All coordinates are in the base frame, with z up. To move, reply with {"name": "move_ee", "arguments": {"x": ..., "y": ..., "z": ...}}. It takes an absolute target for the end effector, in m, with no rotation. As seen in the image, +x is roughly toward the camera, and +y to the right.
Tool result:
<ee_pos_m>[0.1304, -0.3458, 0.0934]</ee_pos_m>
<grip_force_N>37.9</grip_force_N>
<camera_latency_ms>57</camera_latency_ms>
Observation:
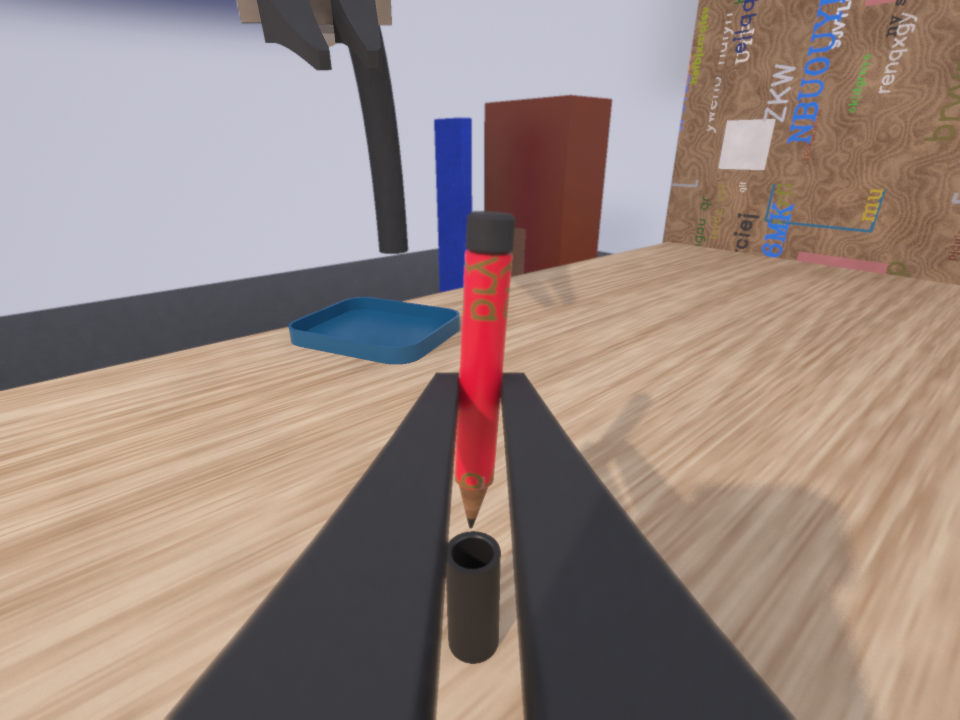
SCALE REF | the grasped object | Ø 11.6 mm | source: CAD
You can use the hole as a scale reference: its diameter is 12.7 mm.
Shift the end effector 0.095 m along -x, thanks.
{"name": "move_ee", "arguments": {"x": 0.0354, "y": -0.3458, "z": 0.0934}}

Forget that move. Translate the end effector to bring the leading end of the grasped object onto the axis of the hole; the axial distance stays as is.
{"name": "move_ee", "arguments": {"x": 0.1326, "y": -0.3450, "z": 0.0934}}
